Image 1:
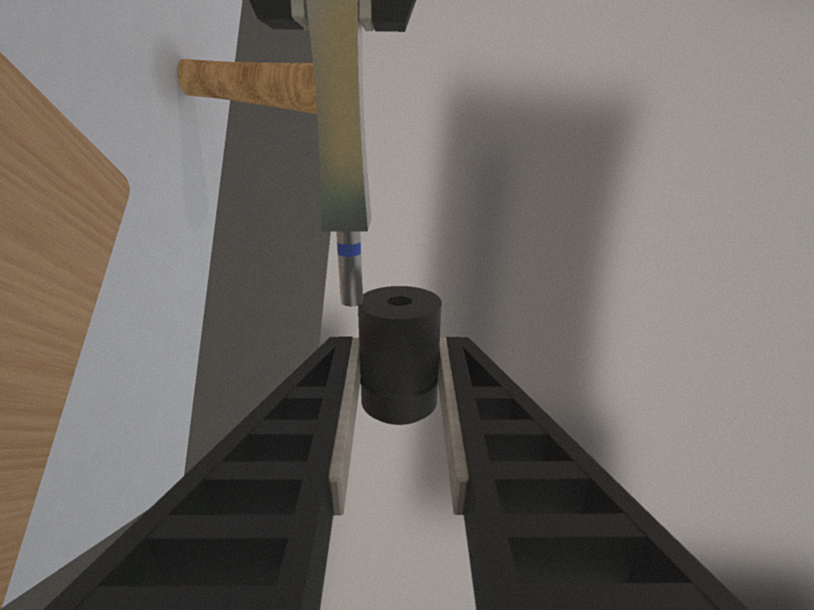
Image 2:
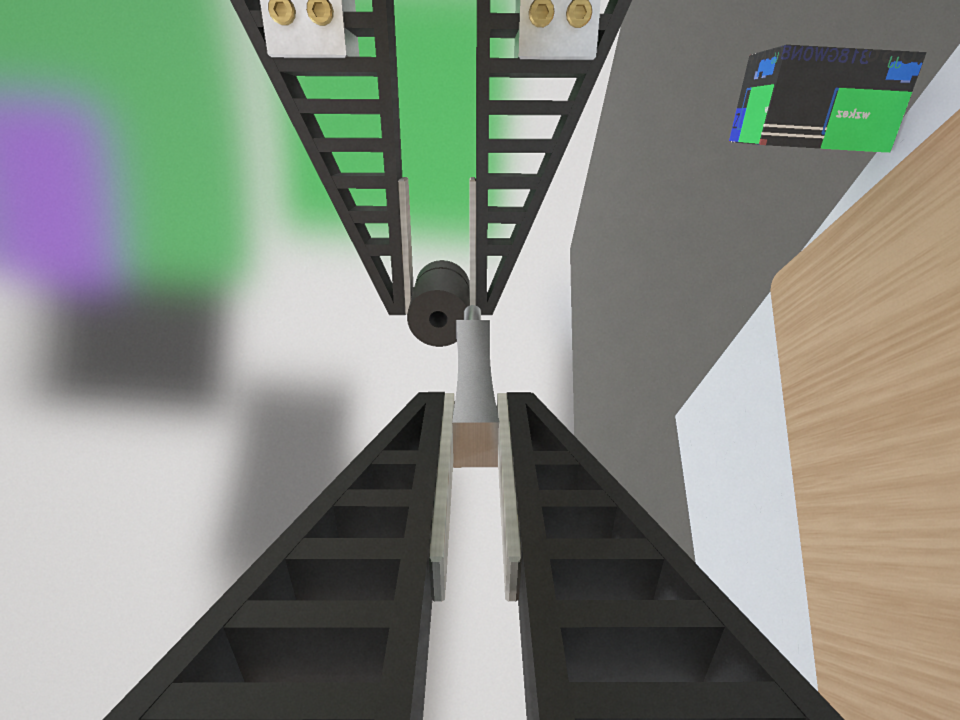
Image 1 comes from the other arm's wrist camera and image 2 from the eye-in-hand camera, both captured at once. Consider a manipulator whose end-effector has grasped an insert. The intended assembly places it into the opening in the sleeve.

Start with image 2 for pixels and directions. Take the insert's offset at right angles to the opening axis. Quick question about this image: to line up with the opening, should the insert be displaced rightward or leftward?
It should be displaced leftward.

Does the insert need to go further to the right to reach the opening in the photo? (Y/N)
N

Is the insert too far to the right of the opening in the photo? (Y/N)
Y

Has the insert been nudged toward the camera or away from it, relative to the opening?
Toward it

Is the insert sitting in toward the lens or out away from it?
in
